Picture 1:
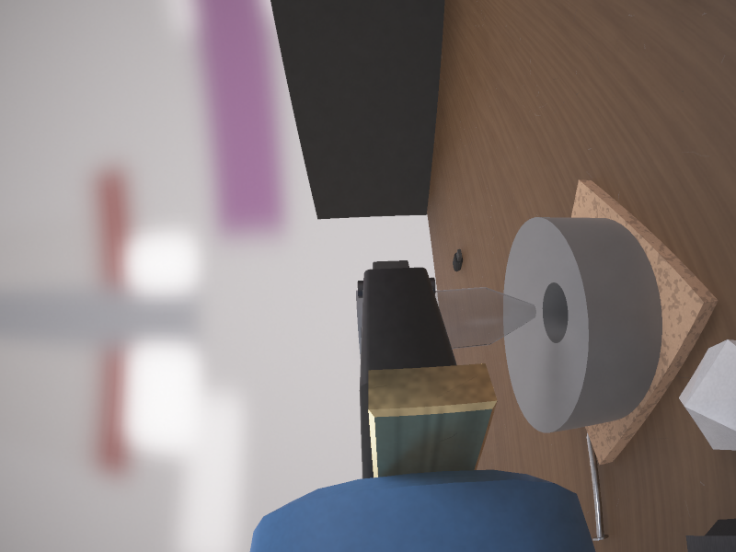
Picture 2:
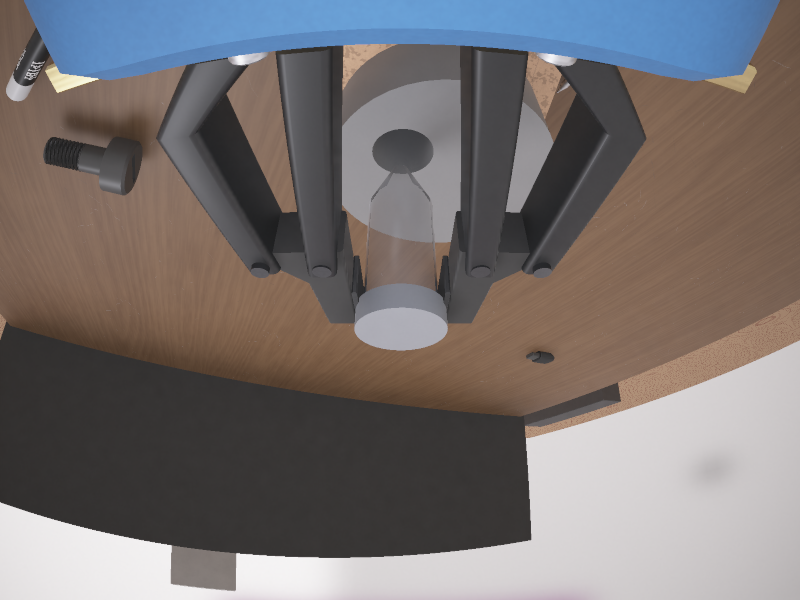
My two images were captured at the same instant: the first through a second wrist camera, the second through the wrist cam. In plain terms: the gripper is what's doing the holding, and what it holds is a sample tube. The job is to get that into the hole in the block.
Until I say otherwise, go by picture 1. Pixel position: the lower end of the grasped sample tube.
[533, 311]

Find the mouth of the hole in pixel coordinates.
[554, 312]

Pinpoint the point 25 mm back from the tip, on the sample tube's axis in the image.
[472, 317]

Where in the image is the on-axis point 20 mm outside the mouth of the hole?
[507, 316]

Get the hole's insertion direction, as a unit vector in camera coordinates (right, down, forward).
[1.00, -0.04, -0.03]

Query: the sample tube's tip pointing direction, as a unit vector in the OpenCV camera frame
[1.00, -0.07, 0.01]

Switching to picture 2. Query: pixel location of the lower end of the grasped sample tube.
[400, 170]

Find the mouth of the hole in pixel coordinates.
[402, 152]

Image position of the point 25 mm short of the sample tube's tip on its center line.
[400, 218]

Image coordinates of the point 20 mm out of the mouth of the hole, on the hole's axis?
[403, 189]

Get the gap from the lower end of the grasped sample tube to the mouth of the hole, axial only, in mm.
9 mm

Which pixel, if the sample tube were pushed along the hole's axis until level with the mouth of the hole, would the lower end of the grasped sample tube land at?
[400, 153]

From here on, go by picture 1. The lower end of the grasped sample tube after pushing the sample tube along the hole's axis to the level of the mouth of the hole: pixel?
[554, 309]

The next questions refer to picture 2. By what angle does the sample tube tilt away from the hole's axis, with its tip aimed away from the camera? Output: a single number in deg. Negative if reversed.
+3

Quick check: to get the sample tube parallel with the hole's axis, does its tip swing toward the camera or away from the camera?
Toward

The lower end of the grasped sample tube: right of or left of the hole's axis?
Left

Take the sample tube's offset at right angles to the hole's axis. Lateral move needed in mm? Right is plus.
1 mm

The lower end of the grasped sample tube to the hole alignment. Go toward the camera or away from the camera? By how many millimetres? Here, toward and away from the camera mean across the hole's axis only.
Toward, 1 mm
